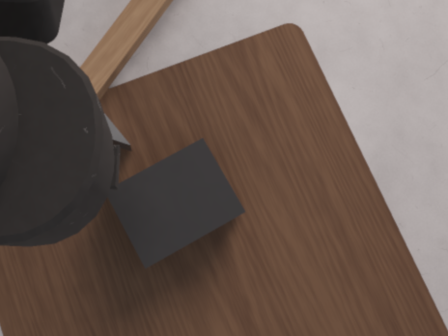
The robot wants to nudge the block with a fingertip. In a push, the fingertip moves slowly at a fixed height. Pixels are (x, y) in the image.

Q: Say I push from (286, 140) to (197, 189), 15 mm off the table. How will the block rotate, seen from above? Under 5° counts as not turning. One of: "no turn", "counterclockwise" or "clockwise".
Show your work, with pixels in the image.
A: In the image, it goes mostly left.
The center of mass is at (174, 203).
The push's line passes through the center of mass.
Pushing left, through the center of mass, slides it with almost no turn.
Answer: no turn
